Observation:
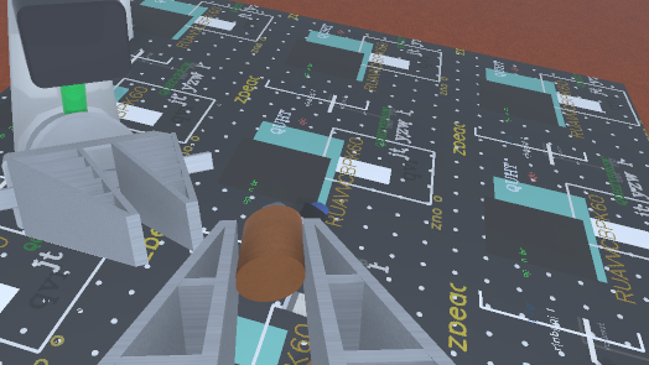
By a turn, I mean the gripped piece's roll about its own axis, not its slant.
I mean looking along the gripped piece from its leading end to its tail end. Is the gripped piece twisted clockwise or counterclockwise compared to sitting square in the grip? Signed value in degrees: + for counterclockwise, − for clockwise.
-17.7
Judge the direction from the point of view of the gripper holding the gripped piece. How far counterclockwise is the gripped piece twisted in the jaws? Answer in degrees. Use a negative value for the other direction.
17.7
